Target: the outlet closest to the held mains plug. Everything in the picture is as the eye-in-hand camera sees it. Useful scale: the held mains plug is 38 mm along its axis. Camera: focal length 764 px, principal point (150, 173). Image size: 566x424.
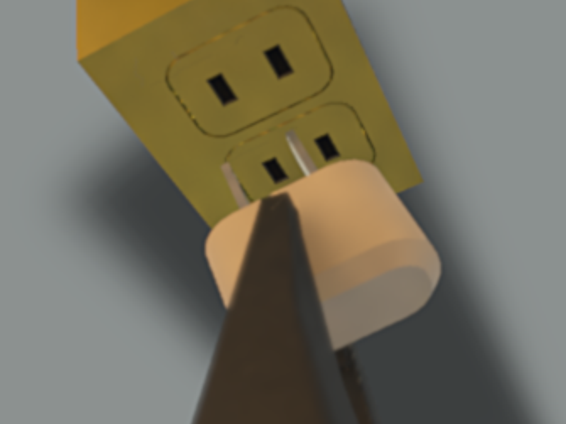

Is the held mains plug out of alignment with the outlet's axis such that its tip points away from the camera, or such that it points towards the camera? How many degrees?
Away, 3°
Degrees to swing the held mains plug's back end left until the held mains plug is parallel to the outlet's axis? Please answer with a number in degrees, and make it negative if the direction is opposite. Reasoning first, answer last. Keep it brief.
Tip at (261, 158)
30 mm back along its center line: (324, 277)
If it were straight, that would be at (297, 292)
The difference has a component of 29.8 px right
At about 6.73 px/mm, that's 29.8 / 6.73 = 4.4 mm
Its back end leans asin(4.4 / 30) = 8° that way, so its tip points left
Answer: 8
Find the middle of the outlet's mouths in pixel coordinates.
(250, 76)
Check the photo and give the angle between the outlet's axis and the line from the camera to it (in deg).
38°
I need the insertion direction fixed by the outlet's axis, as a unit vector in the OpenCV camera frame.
[-0.08, -0.69, 0.72]
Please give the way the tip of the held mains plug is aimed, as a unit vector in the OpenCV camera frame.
[-0.20, -0.61, 0.77]
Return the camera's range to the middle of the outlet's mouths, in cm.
15.8 cm
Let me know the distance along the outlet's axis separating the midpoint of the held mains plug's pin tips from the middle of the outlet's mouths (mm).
25.0 mm
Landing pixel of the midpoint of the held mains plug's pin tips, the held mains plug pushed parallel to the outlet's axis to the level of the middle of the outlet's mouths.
(239, 75)
